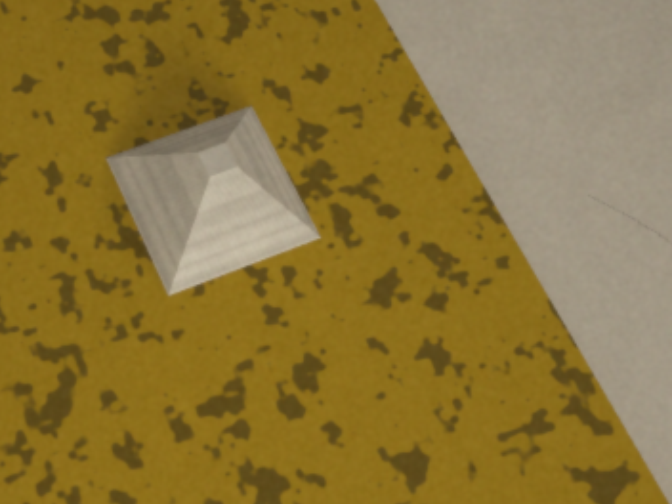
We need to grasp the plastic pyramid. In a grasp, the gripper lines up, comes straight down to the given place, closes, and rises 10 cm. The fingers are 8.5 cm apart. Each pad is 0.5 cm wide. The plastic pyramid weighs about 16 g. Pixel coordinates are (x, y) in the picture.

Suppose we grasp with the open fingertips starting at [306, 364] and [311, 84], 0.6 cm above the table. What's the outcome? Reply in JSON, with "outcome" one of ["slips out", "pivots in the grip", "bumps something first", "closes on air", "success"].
{"outcome": "closes on air"}
